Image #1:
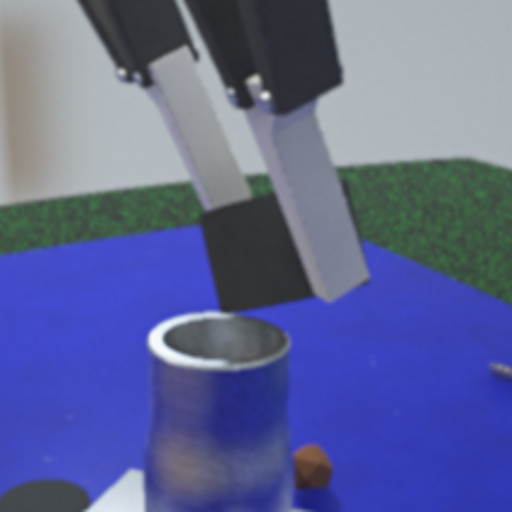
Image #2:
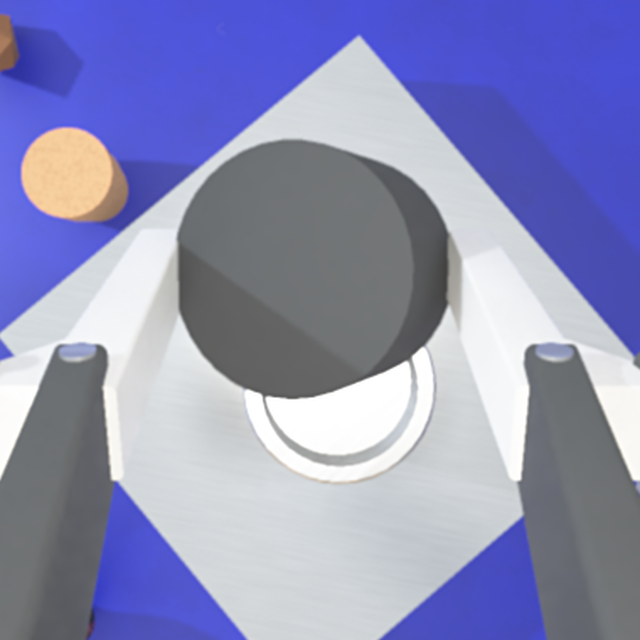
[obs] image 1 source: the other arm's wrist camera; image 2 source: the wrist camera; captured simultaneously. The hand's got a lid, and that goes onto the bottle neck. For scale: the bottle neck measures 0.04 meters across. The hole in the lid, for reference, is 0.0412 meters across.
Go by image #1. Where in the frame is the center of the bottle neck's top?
x=219, y=337
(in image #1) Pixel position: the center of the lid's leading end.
x=295, y=298
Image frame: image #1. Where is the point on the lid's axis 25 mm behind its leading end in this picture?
x=276, y=212
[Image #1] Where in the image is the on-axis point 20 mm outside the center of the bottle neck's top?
x=219, y=269
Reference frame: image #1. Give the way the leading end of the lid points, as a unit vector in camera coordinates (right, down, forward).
[0.22, 0.97, 0.11]
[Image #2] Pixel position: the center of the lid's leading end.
x=344, y=268
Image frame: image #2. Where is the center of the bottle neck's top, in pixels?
x=339, y=386
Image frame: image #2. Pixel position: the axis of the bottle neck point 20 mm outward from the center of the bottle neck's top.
x=342, y=394
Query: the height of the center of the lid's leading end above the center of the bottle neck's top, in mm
8 mm
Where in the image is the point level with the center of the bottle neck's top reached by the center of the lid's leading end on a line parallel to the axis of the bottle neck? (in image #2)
x=343, y=270
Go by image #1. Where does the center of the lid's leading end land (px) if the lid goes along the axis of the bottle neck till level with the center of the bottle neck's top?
x=294, y=325
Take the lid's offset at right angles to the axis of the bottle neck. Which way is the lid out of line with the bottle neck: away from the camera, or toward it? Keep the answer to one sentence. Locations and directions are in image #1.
It is out of line away from the camera.
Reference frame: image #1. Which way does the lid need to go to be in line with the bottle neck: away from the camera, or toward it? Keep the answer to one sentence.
It needs to go toward the camera.
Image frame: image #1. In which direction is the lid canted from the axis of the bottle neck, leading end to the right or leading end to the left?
right
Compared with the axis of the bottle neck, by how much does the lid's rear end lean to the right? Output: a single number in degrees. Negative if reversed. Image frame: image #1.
-14
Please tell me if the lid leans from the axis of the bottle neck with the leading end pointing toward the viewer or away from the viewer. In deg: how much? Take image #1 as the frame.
toward, 18 deg
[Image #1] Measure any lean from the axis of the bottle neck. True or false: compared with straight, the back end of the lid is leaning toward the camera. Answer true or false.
false
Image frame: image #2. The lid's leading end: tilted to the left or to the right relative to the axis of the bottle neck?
right
